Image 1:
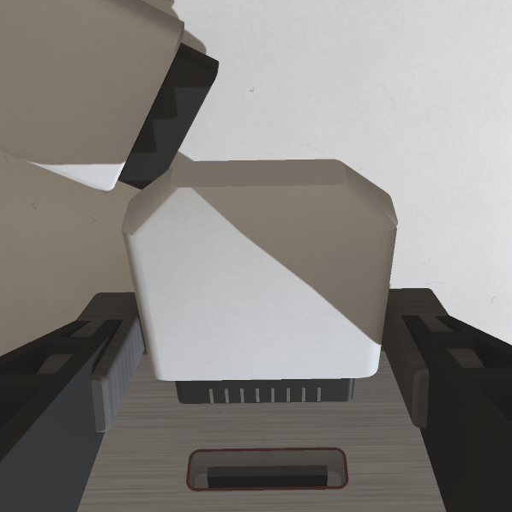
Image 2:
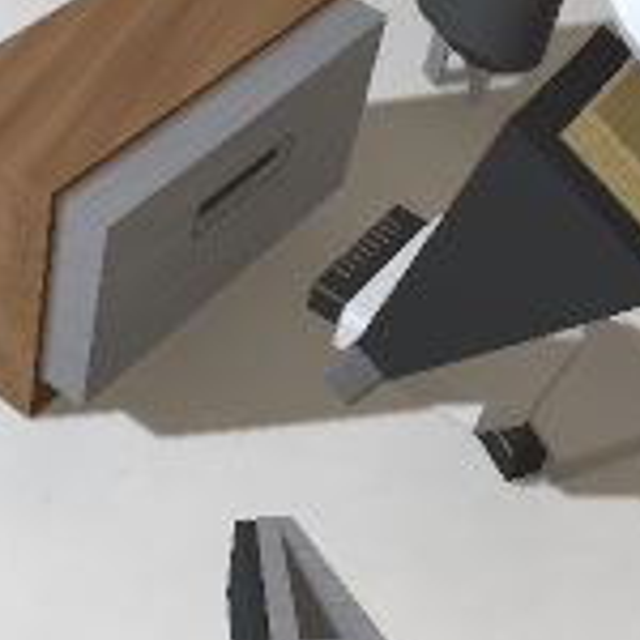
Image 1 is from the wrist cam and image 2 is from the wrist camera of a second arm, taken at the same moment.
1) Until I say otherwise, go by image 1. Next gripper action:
It's lined up and straight, so push it straight in.
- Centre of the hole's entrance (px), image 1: (267, 468)
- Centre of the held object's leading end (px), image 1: (265, 386)
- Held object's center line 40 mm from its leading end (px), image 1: (259, 190)
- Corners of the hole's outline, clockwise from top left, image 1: (192, 452), (342, 449), (346, 486), (188, 488)
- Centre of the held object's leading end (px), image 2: (353, 253)
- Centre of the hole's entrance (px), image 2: (243, 184)
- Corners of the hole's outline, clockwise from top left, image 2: (198, 208), (292, 133), (285, 162), (192, 238)
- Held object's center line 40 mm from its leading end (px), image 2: (542, 371)
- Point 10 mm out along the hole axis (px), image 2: (287, 211)
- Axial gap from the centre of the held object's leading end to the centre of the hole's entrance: 24.8 mm
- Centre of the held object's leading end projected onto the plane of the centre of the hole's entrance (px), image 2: (243, 185)
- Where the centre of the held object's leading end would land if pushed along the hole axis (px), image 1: (268, 468)

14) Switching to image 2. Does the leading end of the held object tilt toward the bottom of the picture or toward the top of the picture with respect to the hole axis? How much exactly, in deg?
0°

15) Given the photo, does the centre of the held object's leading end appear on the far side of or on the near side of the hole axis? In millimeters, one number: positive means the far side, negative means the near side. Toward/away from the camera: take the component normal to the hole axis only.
-0.1
